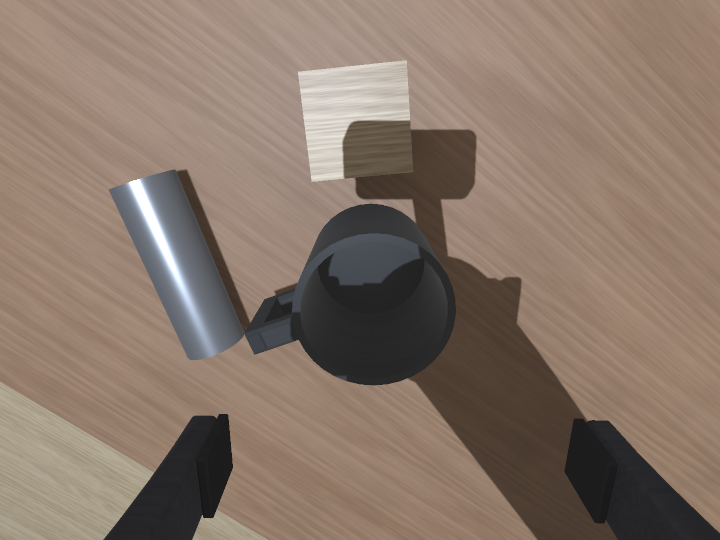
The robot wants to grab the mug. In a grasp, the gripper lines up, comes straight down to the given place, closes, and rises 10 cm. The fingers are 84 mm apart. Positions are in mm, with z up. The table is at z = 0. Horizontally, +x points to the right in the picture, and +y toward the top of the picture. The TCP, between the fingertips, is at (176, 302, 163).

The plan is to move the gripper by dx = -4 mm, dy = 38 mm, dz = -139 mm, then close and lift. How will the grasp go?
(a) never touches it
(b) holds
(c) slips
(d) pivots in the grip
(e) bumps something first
c

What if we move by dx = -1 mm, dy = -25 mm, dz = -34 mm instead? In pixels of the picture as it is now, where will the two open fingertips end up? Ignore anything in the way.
(263, 436) and (511, 439)

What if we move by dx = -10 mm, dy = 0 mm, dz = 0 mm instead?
(191, 440) and (528, 444)

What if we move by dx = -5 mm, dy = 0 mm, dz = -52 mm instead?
(259, 345) and (491, 348)

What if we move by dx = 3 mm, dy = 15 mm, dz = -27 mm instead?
(261, 337) and (543, 340)
